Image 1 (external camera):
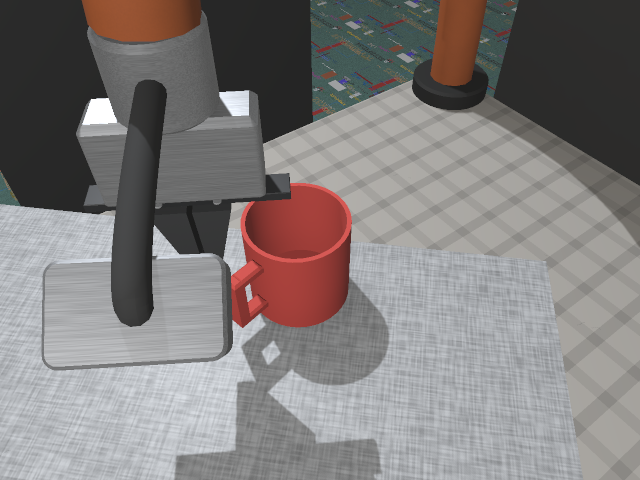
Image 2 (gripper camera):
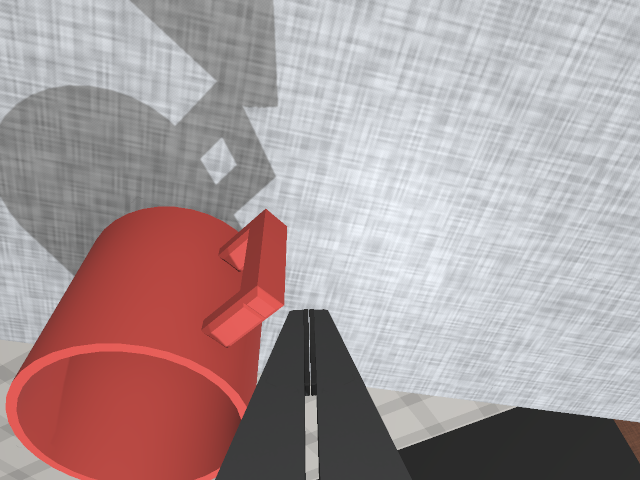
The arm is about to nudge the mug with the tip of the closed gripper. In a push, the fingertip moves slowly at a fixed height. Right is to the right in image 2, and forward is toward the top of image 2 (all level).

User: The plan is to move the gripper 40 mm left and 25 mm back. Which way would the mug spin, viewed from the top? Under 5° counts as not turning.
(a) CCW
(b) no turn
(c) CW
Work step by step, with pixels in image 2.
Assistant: The push goes from (308, 314) to (196, 368).
In image 2, it goes mostly left.
The center of mass is at (171, 323). Projected to the push's height, it's at (150, 394).
The push's line passes through the center of mass.
Pushing left, through the center of mass, slides it with almost no turn.
Answer: b
